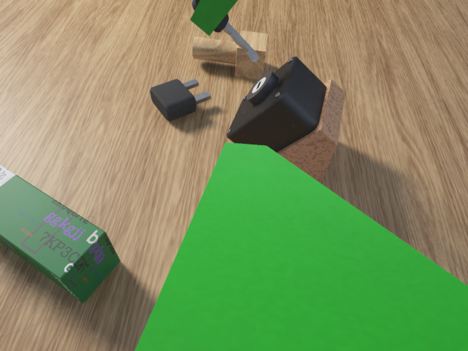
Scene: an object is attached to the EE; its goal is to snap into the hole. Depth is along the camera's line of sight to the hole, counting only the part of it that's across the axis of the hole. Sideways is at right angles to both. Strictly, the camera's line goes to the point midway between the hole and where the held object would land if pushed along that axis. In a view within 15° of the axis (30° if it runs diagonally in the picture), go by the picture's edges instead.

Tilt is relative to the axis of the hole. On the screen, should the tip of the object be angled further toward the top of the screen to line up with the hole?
Yes
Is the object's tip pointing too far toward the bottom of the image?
Yes
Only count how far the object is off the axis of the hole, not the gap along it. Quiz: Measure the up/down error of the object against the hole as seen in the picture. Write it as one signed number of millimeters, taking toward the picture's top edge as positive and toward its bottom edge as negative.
+11.9 mm
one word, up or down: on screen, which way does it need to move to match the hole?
down
